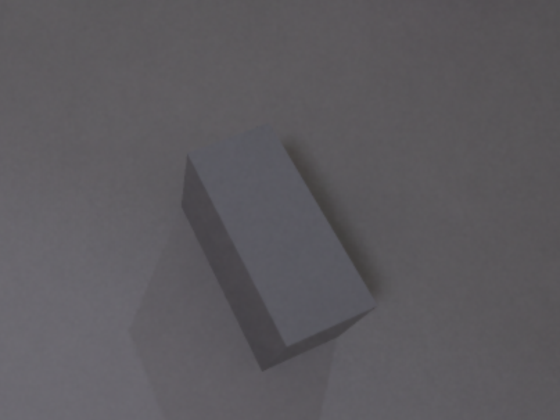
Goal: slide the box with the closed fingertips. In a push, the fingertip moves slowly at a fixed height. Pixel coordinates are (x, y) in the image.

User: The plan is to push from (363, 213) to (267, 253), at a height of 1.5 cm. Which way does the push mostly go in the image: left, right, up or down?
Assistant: left

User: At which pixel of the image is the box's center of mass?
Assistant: (265, 248)

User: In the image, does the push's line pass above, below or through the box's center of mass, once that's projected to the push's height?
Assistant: Through it

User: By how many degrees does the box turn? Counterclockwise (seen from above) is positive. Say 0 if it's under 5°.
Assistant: 0
